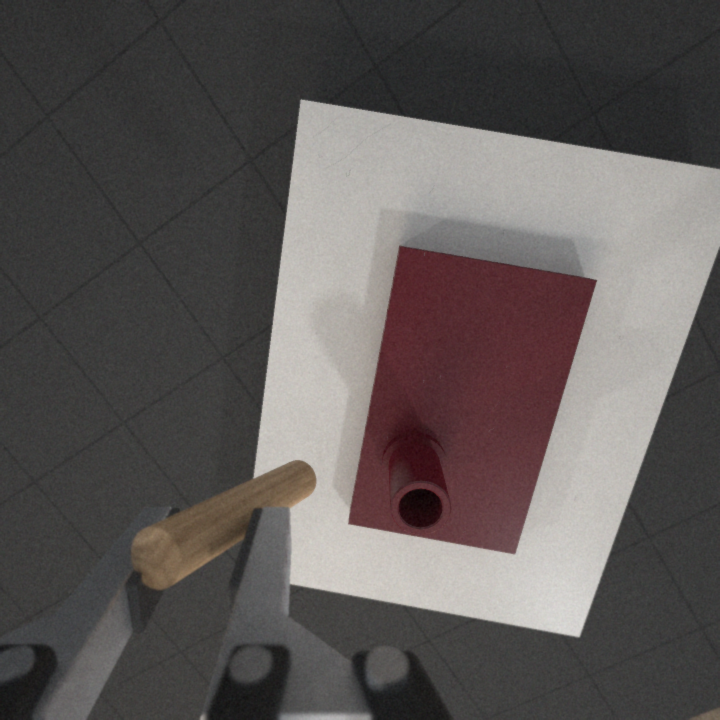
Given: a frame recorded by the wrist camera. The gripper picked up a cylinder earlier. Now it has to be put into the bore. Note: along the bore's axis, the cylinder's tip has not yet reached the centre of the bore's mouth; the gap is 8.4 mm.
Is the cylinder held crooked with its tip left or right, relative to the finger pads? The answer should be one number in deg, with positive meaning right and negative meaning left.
21

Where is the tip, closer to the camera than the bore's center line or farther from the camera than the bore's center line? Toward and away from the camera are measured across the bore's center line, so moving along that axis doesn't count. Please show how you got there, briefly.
Tip at (298, 479), bore at (420, 508)
Gap along the axis ≈ 8.4 mm
Pushed straight in, it lands at (304, 462)
Its miss has a component of 36.8 px closer to the camera
Scale that way ≈ 3.52 px/mm
Offset = 36.8 / 3.52 = 10.5 mm
=> Closer

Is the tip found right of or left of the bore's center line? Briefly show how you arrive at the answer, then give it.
Tip at (298, 479), bore at (420, 508)
Gap along the axis ≈ 8.4 mm
Pushed straight in, it lands at (304, 462)
Its miss has a component of 119.3 px left
Scale that way ≈ 3.92 px/mm
Offset = 119.3 / 3.92 = 30.4 mm
=> Left

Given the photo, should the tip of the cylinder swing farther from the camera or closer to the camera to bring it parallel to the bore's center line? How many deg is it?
13° closer

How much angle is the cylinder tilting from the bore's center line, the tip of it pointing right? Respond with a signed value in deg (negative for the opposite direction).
18

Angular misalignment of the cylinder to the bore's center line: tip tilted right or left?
Right

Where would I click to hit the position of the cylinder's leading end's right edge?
(316, 482)

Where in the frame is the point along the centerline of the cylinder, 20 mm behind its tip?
(253, 504)

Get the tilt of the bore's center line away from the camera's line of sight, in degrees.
32

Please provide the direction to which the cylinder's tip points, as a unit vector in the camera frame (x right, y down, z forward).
[0.35, -0.01, 0.94]

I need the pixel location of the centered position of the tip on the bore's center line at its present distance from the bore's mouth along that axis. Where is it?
(423, 528)

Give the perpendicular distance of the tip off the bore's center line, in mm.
32.1
